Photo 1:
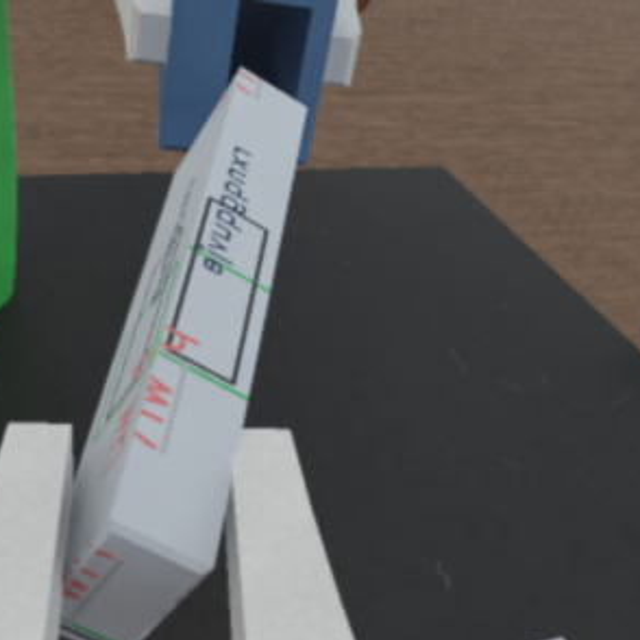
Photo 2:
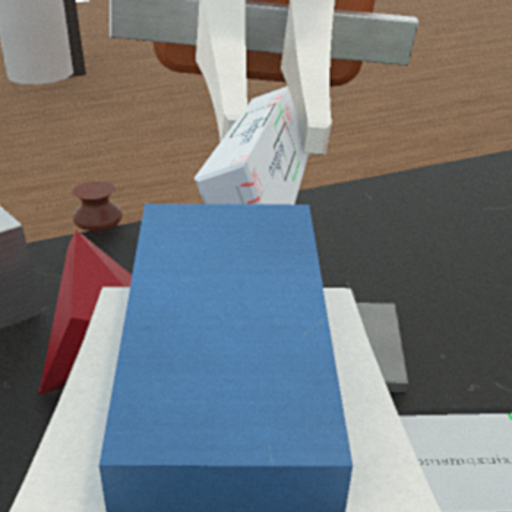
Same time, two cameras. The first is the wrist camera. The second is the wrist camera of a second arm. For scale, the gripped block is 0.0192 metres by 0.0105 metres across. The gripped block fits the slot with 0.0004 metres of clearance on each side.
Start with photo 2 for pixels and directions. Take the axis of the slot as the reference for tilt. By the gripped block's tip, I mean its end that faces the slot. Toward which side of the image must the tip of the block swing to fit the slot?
Right
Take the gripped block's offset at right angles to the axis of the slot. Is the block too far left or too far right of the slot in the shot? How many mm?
Right, 5 mm
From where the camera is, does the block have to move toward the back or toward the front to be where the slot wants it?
front
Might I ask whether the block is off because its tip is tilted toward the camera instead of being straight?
Yes
